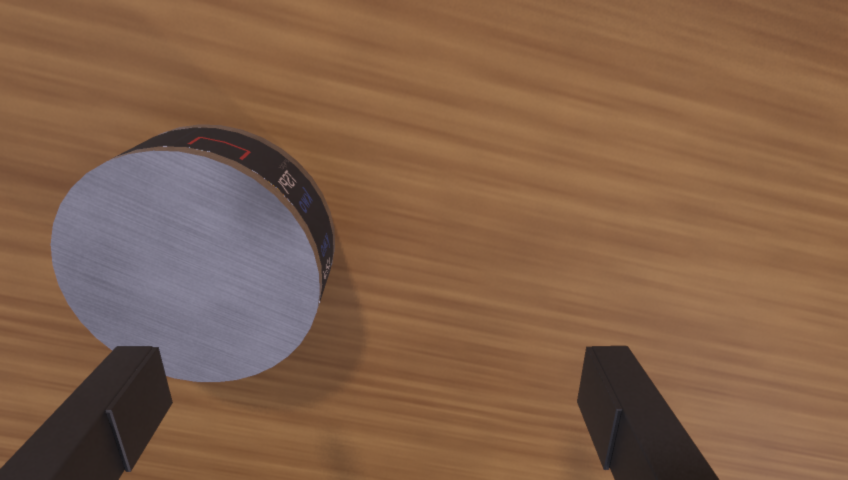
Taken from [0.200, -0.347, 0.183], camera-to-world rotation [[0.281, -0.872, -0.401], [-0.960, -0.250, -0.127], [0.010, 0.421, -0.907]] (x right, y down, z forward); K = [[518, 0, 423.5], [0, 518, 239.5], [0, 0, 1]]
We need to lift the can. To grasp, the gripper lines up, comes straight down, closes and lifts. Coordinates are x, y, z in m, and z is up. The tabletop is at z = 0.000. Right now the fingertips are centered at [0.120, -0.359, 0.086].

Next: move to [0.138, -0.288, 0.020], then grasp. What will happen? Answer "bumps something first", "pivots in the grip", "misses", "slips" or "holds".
slips

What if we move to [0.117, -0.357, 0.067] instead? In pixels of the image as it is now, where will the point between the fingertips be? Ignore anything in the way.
[368, 335]
